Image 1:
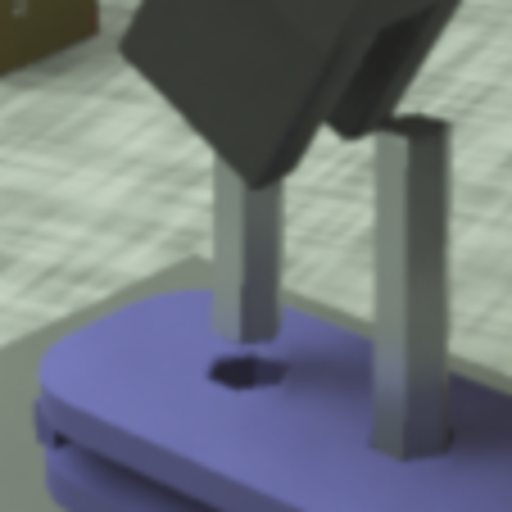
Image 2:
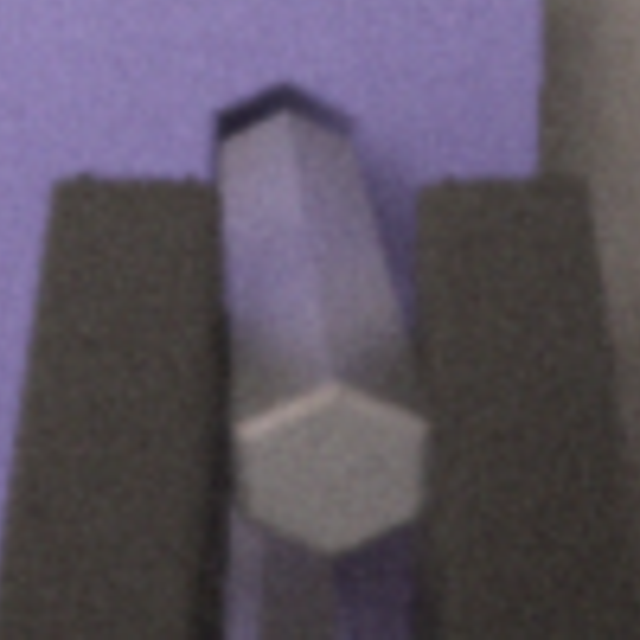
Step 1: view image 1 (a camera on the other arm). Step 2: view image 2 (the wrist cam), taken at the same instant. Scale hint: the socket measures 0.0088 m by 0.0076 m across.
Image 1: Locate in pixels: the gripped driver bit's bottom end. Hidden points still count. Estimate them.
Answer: (247, 331)

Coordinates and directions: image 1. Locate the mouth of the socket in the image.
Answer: (246, 369)

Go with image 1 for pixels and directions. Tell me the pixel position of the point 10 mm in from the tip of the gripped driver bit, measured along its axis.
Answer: (248, 246)

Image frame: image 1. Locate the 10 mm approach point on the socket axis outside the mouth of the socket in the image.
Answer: (244, 286)

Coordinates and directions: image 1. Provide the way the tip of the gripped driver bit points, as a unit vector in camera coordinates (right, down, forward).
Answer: [0.01, 0.90, 0.43]

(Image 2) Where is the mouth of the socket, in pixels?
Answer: (283, 154)

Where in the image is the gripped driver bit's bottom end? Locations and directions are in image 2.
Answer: (285, 174)

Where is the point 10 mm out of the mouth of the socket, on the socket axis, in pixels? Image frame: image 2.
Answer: (280, 200)

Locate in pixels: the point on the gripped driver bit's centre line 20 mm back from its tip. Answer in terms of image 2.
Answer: (302, 283)

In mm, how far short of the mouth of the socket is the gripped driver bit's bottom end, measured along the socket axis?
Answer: 5 mm

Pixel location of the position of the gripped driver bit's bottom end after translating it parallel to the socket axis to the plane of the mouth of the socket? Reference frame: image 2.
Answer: (287, 154)

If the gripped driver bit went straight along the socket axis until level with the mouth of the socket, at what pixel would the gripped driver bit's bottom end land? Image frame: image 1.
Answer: (247, 369)

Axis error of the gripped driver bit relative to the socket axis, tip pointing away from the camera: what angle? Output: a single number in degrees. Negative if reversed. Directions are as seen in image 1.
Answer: -2

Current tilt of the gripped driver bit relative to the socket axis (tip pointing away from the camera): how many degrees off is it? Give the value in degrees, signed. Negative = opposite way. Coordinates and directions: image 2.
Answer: 0
